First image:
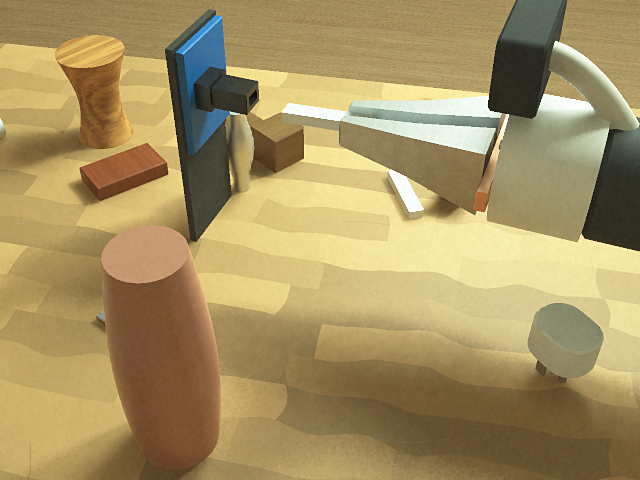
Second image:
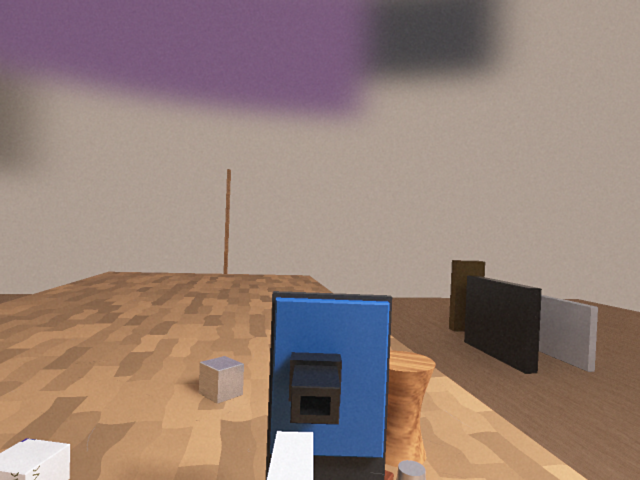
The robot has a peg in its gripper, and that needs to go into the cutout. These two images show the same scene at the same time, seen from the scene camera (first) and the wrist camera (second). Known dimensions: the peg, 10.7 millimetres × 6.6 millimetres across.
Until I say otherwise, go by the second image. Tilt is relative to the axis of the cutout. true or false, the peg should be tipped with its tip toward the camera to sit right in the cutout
true

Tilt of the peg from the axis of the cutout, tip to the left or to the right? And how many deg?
0.1° left

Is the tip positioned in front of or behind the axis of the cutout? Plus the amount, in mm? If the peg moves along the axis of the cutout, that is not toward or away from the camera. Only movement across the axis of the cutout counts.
1.0 mm behind

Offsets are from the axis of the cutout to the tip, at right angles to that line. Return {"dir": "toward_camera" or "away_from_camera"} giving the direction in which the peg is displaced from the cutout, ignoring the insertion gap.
{"dir": "away_from_camera"}

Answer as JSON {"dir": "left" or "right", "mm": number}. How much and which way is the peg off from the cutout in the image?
{"dir": "left", "mm": 6.1}

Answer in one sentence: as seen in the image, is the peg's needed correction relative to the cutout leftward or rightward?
Its needed correction is rightward.

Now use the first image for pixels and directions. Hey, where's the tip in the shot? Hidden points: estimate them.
(285, 112)

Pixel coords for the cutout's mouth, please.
(253, 98)

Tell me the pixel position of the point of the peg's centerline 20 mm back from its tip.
(317, 117)

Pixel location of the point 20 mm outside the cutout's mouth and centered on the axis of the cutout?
(284, 104)

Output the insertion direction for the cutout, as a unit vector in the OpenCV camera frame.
[-0.93, -0.24, 0.27]

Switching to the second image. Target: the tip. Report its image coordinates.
(294, 443)

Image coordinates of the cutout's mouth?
(315, 405)

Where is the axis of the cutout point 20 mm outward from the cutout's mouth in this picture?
(315, 434)

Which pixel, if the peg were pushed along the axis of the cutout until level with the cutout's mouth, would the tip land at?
(298, 407)

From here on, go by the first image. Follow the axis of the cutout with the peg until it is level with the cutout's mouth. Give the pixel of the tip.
(248, 104)

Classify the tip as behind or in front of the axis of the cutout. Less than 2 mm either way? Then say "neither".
In front

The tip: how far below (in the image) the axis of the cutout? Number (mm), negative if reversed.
4.2
